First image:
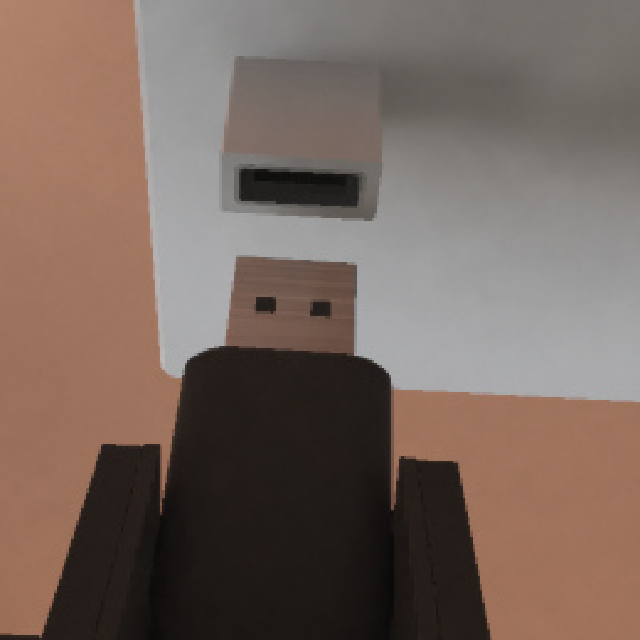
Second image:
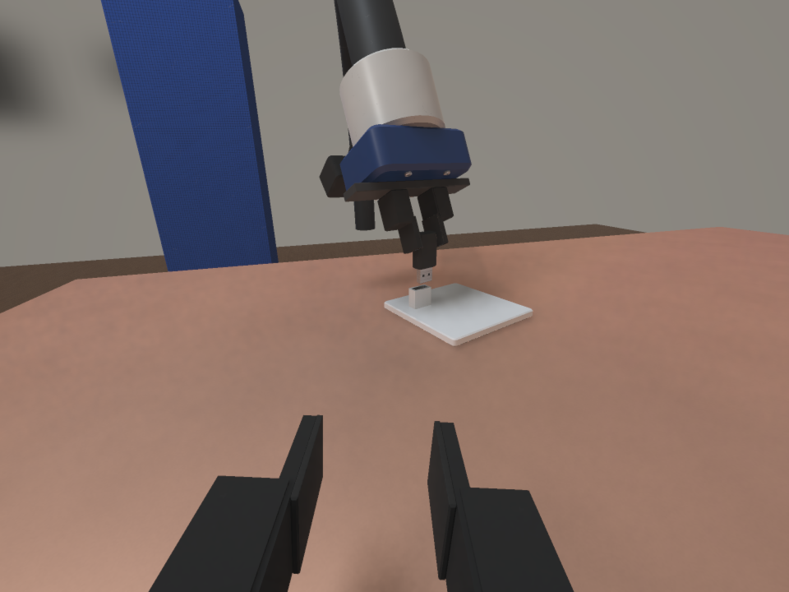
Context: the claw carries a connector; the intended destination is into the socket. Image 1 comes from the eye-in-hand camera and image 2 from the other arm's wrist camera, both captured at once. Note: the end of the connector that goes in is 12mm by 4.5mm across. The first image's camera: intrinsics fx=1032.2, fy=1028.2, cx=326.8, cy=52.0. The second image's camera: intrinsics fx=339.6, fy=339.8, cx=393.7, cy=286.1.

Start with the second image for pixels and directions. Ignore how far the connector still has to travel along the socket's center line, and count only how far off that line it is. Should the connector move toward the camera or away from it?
away

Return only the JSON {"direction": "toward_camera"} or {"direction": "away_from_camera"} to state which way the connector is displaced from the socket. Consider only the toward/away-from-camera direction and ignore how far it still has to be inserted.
{"direction": "toward_camera"}

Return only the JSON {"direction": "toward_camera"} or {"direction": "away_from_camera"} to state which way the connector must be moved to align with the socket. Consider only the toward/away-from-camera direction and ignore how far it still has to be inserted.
{"direction": "away_from_camera"}

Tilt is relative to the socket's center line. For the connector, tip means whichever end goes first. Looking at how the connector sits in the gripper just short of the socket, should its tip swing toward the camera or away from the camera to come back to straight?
Its tip should swing 2.4° toward the camera.

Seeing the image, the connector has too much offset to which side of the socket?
The right

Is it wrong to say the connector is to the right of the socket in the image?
No

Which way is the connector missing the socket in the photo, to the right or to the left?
It's missing it to the right.
